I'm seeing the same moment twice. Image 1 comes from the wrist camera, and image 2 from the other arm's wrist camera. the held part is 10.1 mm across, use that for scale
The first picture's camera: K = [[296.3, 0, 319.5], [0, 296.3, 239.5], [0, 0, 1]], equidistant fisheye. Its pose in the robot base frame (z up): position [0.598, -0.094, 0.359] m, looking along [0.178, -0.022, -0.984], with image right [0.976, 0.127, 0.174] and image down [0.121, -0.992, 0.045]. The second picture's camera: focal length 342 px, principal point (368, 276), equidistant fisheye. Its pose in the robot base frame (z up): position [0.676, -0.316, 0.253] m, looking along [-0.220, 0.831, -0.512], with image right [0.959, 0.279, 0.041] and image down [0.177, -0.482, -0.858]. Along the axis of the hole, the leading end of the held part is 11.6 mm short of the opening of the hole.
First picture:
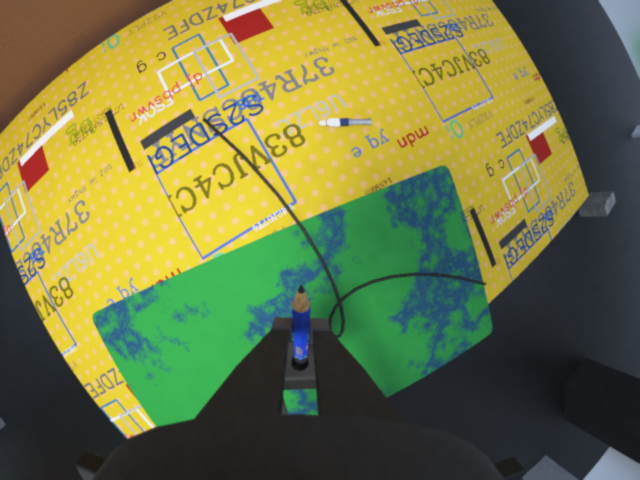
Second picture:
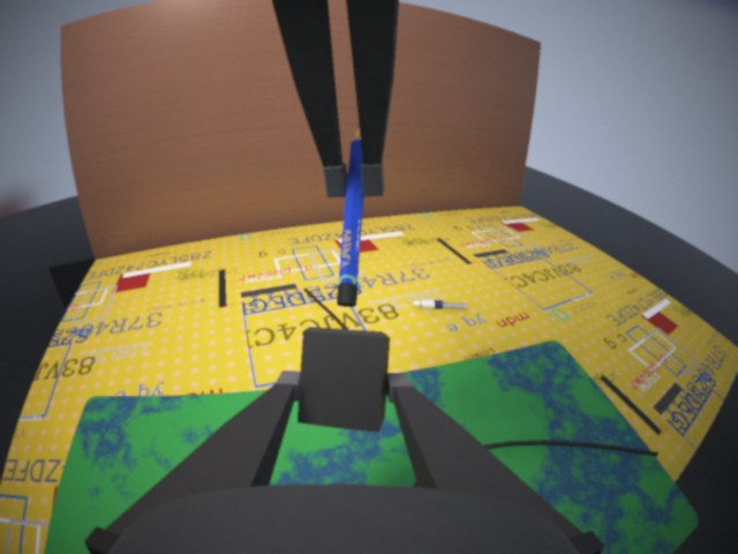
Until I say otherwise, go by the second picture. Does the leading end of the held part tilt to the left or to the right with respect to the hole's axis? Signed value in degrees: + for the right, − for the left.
0.2

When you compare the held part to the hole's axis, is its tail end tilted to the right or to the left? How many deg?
0.2° left

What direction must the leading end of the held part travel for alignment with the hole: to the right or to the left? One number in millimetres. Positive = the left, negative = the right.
1

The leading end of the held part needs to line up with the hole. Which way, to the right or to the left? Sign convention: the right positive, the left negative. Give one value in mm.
-1
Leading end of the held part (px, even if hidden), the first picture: (300, 357)
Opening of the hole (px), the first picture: (299, 362)
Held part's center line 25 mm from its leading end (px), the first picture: (300, 347)
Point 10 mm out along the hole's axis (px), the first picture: (300, 358)
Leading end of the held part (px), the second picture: (346, 306)
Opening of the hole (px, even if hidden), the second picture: (343, 329)
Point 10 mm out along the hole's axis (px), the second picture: (345, 309)
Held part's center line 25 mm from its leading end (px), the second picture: (350, 256)
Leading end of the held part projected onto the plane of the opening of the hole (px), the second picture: (344, 329)
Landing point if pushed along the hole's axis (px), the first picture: (300, 361)
